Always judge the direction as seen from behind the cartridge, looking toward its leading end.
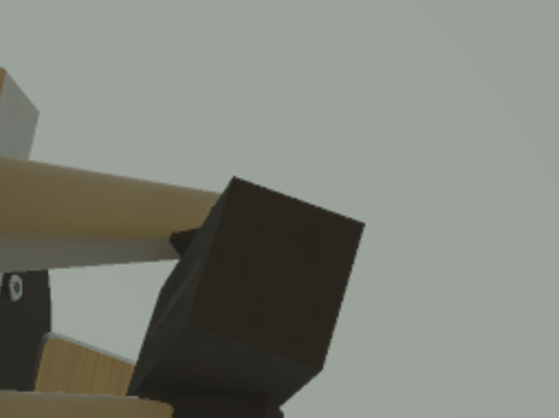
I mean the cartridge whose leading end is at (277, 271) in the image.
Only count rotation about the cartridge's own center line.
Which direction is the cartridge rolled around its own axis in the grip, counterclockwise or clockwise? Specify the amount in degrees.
counterclockwise, 7°

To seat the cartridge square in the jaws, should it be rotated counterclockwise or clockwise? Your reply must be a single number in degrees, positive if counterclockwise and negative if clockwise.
-7
